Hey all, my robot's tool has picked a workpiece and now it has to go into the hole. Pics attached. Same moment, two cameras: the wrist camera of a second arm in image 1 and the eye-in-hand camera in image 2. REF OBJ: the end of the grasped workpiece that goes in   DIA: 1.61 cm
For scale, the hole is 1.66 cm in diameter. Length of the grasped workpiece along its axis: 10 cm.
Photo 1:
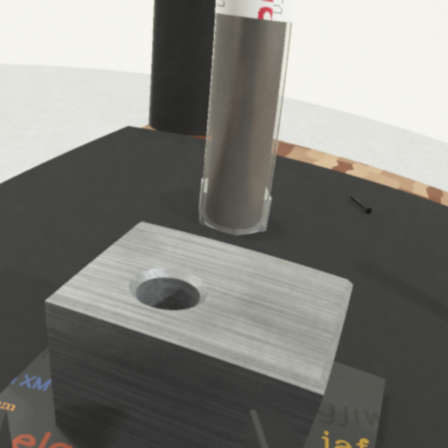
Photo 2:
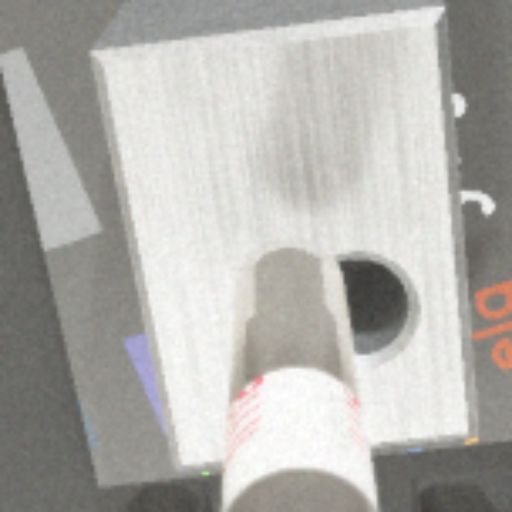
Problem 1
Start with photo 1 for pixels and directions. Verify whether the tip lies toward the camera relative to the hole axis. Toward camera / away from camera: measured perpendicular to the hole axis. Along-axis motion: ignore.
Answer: No
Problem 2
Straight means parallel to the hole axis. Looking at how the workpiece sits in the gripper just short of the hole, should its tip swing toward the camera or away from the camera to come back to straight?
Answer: Its tip should swing 2° toward the camera.
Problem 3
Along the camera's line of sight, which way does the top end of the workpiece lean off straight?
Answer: Toward the camera
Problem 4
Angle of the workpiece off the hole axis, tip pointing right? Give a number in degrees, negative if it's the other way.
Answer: 1
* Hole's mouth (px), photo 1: x=168, y=287
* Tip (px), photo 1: x=232, y=220
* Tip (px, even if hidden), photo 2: x=289, y=289
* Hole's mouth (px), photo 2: x=357, y=311
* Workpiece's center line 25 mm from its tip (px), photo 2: x=292, y=353
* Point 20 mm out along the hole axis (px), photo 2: x=361, y=359
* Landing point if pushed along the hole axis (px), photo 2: x=290, y=249
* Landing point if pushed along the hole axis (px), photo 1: x=222, y=284
